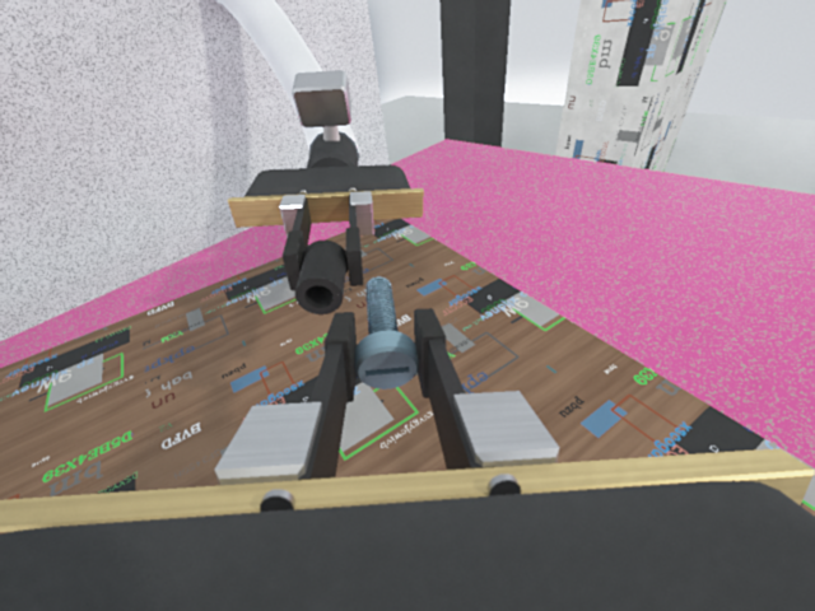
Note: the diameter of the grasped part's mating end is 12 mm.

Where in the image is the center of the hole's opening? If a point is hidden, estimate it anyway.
(319, 297)
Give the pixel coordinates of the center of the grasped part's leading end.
(378, 286)
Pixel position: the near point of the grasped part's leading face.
(380, 276)
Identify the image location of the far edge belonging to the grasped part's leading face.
(376, 296)
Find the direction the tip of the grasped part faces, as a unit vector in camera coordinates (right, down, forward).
[-0.11, -0.65, 0.75]
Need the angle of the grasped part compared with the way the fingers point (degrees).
22°
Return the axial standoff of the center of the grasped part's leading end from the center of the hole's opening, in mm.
5.8 mm
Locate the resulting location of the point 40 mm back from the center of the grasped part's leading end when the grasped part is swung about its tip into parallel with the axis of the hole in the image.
(380, 348)
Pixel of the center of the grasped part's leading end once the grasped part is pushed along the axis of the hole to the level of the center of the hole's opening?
(378, 279)
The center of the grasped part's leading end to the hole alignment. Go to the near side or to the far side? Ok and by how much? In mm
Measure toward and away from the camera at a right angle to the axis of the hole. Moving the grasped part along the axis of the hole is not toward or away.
far side, 13.3 mm
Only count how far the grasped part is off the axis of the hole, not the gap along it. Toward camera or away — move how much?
13.3 mm away from the camera.
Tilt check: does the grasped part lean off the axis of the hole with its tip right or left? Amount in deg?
left, 3°
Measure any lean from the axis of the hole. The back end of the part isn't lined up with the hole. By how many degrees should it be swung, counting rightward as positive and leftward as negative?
-3°
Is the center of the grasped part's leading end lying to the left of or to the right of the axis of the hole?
right
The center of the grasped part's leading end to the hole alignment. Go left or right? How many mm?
left, 27.0 mm
